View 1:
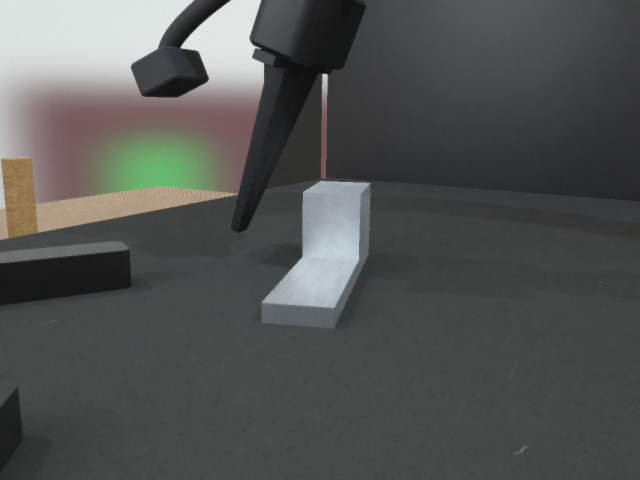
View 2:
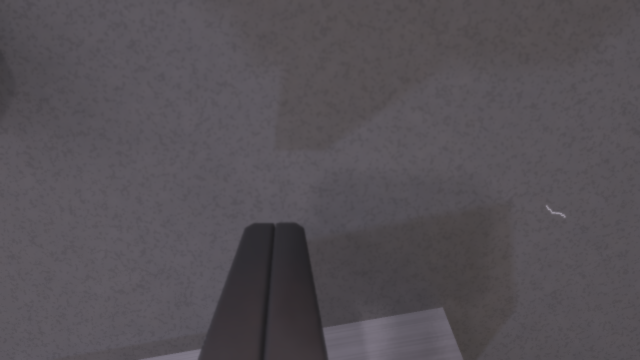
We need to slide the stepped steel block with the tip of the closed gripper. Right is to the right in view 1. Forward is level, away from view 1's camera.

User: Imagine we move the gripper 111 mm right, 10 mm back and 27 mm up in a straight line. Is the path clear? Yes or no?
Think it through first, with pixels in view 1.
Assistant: Path of the gripper's tip: (238, 229) to (404, 195)
Height above the table: 22 mm to 49 mm
After 36 mm, a finger hits the stepped steel block at (312, 186).
Answer: No
